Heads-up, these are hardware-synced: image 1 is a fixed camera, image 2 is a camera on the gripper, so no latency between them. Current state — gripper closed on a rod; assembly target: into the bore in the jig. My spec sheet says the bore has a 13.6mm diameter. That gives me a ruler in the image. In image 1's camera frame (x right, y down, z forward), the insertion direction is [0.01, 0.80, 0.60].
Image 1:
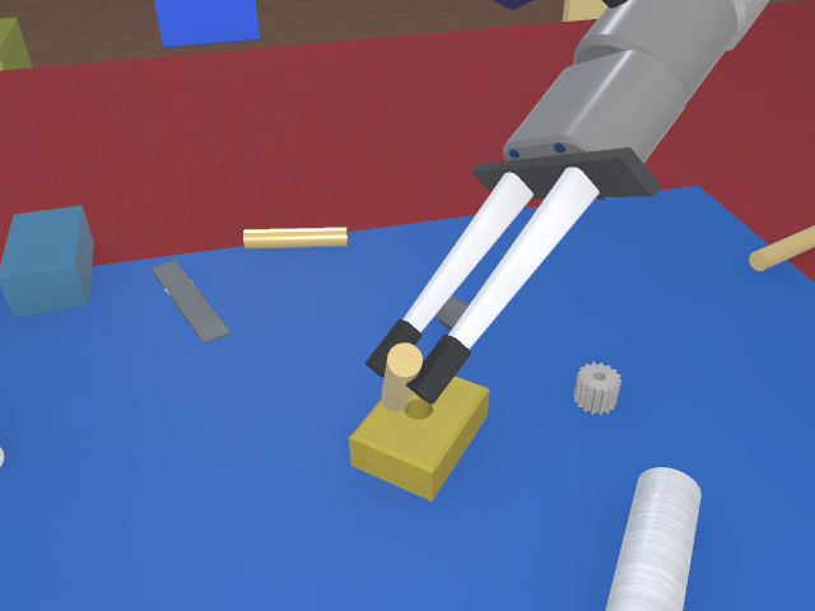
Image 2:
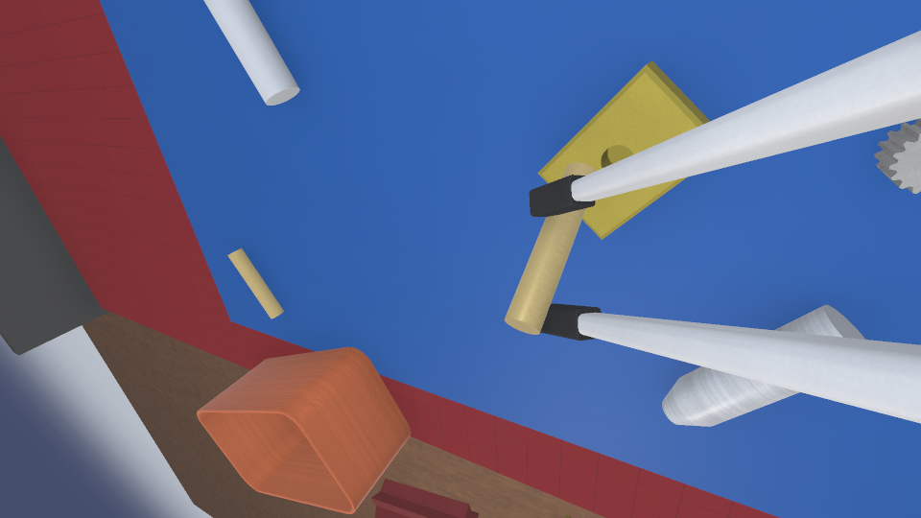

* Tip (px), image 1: x=395, y=397
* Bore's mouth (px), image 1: x=418, y=409
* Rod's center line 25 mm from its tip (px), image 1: x=398, y=385
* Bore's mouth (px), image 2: x=617, y=161
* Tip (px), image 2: x=581, y=173
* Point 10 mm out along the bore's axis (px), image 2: x=613, y=167
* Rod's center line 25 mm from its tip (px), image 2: x=562, y=223
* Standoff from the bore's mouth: 13 mm
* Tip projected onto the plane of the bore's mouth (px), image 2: x=588, y=164
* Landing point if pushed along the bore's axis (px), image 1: x=395, y=416
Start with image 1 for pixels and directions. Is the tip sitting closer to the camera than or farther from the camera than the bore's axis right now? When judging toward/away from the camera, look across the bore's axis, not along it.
Closer
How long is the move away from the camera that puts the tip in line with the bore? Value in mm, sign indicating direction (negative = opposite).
5
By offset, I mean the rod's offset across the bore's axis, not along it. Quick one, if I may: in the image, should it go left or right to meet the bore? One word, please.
right
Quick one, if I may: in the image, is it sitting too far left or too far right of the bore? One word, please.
left
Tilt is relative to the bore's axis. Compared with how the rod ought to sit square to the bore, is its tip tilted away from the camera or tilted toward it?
Away from the camera
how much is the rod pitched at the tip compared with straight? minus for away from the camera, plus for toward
-34.3°
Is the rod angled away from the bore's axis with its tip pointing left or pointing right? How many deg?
3.9° left
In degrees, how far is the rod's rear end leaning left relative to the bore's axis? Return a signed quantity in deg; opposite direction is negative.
-3.9
